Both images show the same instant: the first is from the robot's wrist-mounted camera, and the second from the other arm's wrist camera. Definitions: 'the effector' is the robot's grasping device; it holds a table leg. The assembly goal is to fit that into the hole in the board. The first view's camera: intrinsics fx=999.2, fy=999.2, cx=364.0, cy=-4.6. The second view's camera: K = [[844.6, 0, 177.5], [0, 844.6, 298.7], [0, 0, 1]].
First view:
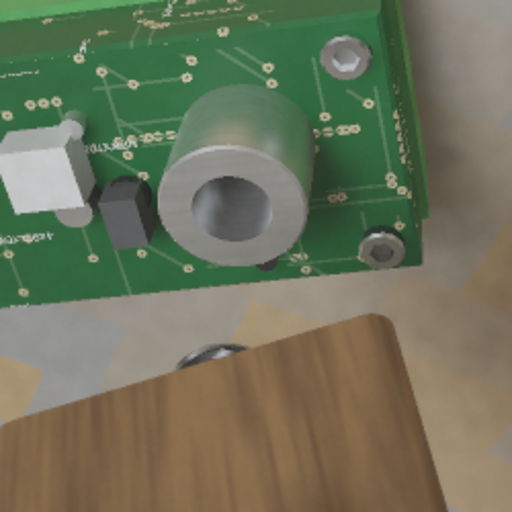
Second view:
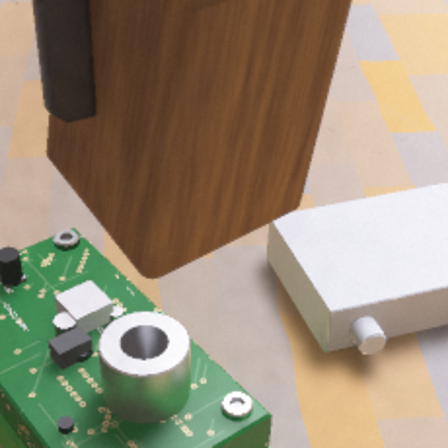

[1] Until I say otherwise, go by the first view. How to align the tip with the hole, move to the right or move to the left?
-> Left
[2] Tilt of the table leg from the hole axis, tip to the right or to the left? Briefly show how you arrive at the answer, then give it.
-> Tip at [218, 377]
10 mm back along its center line: [230, 460]
If it were straight, that would be at [200, 463]
The difference has a component of 28.5 px to the right
At about 11.06 px/mm, that's 28.5 / 11.06 = 2.6 mm
Its tail end leans asin(2.6 / 10) = 15° that way, so its tip points to the left
Answer: Left
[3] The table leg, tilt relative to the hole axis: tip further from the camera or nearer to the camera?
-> Further
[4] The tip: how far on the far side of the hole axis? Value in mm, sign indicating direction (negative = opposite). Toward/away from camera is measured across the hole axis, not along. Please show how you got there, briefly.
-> The first view: tip at [218, 377], hole at [232, 209]
The second view: tip at [164, 227], hole at [144, 342]
Let g be the gap along the axis, d the offset away from the first view's camera, and s the offset to the right in the first view
s ≈ 2.5 mm
In the first view it looks 16.1 mm out along the axis: 0.63 g + 0.78 d - 0.01 s = 16.1
In the second view it looks 20.9 mm out along the axis: 0.71 g - 0.13 d - 0.69 s = 20.9
Solving: g = 31.1 mm, d = -4.4 mm
Answer: -4.4
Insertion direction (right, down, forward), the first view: [0.03, -0.44, 0.90]
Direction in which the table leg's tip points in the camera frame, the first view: [-0.24, -0.42, 0.87]
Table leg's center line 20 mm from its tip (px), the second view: [177, 152]
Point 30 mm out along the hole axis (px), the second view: [139, 228]
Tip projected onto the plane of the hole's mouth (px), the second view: [167, 346]
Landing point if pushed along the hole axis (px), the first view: [256, 186]
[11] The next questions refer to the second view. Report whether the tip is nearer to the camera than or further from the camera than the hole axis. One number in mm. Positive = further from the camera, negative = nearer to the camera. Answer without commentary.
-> -1.5
